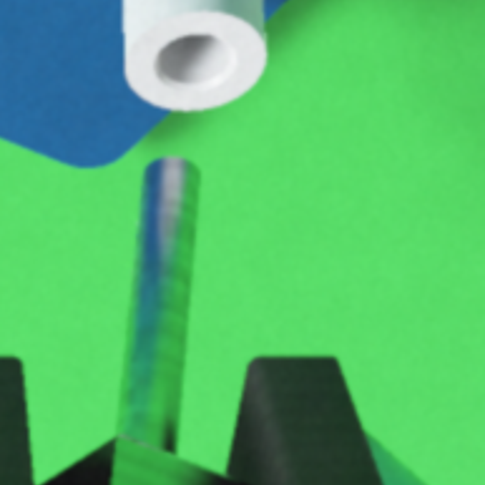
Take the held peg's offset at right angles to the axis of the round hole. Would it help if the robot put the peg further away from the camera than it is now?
No
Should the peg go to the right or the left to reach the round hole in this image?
The right
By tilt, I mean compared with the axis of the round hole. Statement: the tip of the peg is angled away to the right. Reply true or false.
true
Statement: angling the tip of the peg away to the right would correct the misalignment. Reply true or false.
false
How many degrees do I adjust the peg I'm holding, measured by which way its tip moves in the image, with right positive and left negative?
-5.4°
